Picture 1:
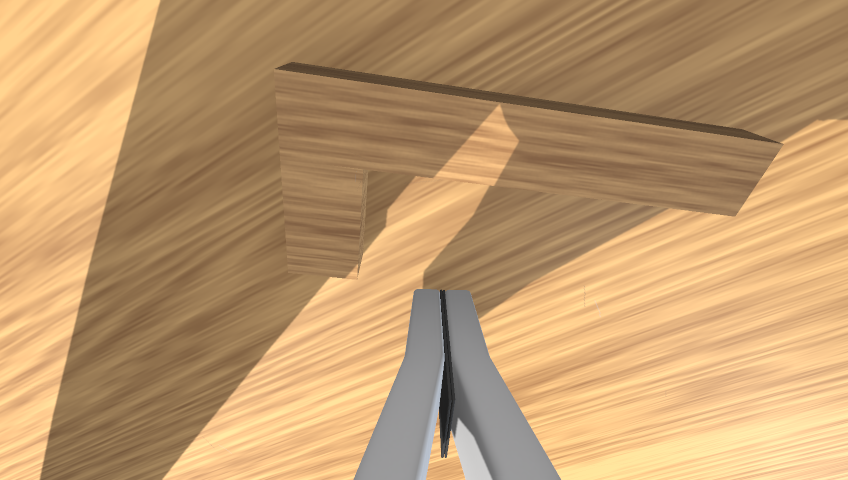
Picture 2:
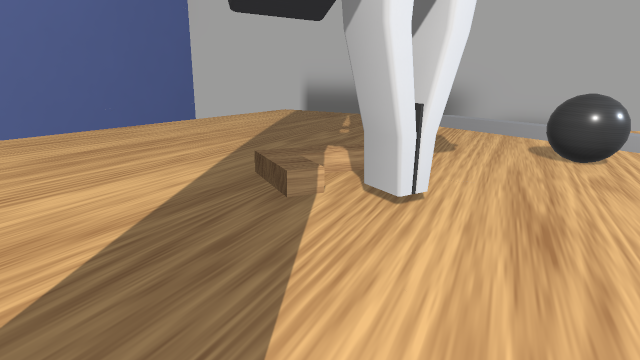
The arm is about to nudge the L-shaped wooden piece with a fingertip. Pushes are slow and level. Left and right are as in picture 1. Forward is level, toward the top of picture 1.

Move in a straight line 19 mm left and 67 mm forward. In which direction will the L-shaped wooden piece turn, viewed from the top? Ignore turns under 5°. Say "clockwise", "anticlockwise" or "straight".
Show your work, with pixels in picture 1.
The push goes from [439, 318] to [360, 100].
In picture 1, it goes mostly up.
The center of mass is at [476, 160].
The push's line passes left of the center of mass.
Pushing up, left of the center of mass, turns it clockwise.
Answer: clockwise

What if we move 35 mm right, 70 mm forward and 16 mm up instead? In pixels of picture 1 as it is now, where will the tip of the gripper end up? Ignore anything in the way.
[639, 101]

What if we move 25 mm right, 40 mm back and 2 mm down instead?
[501, 390]

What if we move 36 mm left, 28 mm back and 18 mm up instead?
[327, 424]

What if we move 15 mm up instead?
[442, 356]
